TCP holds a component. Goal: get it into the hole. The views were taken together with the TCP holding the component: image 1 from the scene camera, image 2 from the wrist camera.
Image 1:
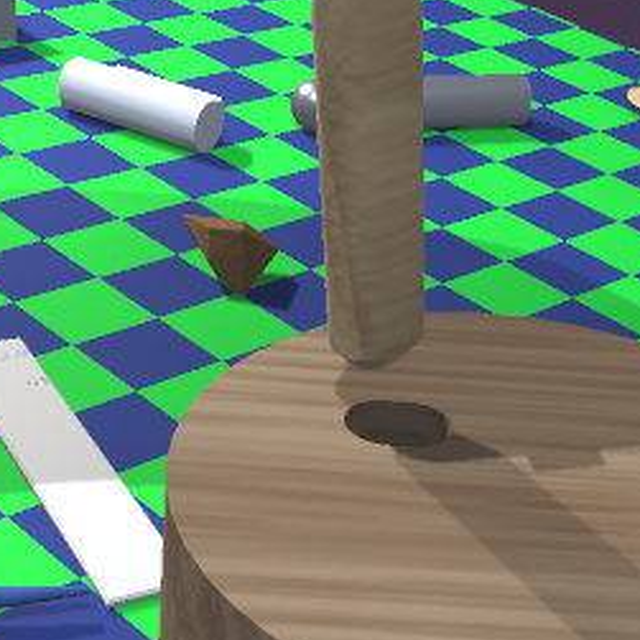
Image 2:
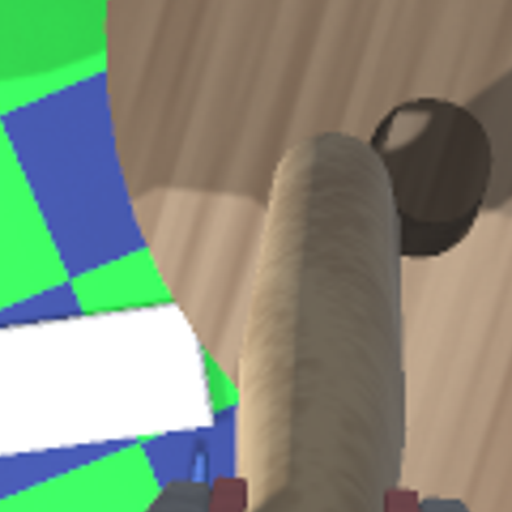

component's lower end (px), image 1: (377, 353)
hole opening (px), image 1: (398, 423)
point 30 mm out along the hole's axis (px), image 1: (419, 259)
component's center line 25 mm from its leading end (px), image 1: (373, 225)
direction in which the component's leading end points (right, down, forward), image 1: [0.00, 0.77, 0.64]
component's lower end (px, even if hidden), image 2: (337, 198)
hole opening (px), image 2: (423, 178)
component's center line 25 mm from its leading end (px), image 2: (332, 266)
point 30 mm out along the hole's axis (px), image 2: (404, 206)
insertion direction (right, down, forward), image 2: [0.09, -0.07, 0.99]
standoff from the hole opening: 8 mm
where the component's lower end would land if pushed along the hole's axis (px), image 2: (344, 190)
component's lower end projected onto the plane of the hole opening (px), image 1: (372, 396)
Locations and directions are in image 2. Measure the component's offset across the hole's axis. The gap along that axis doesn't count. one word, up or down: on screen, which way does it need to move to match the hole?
up
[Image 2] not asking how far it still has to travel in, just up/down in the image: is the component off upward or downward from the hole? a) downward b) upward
a
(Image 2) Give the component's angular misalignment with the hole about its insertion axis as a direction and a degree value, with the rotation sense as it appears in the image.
anticlockwise 30.3 deg
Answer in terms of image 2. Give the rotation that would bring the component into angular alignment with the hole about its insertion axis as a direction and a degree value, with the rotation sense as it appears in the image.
clockwise 30.3 deg
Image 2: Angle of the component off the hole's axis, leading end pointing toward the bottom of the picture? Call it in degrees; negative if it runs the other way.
-9.4
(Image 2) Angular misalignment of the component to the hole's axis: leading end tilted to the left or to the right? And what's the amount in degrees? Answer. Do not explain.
4.6 degrees left
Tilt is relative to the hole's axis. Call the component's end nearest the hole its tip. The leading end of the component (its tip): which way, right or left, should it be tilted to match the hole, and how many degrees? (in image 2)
Right, 4.6°
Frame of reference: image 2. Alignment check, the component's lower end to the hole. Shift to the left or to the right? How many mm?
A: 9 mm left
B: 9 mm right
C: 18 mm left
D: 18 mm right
B
